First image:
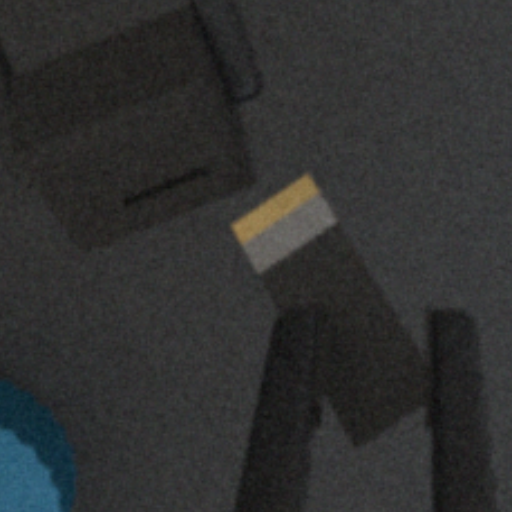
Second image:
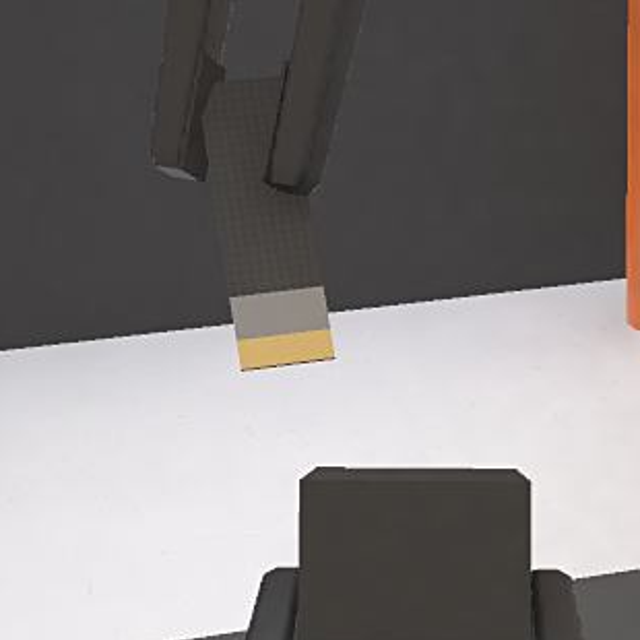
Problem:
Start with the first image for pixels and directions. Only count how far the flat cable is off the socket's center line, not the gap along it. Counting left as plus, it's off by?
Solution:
-13.5 mm

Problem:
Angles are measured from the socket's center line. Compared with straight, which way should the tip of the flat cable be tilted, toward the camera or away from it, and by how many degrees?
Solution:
Away from the camera, 4°

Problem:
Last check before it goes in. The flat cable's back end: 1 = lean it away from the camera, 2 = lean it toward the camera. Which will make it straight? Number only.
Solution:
2

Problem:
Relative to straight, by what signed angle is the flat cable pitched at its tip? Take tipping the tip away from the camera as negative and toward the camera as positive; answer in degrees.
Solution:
+4°

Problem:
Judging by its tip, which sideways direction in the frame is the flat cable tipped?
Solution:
Left

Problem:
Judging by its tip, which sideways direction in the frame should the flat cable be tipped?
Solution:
Right

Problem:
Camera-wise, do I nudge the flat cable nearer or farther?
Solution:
farther

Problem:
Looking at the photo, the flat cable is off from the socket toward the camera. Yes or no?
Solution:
Yes

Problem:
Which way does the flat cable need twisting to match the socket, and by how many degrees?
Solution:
Clockwise, 7°

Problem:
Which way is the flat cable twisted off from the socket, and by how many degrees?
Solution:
Counterclockwise, 7°

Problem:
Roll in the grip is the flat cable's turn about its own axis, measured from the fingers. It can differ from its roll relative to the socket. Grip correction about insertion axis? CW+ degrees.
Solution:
+23°
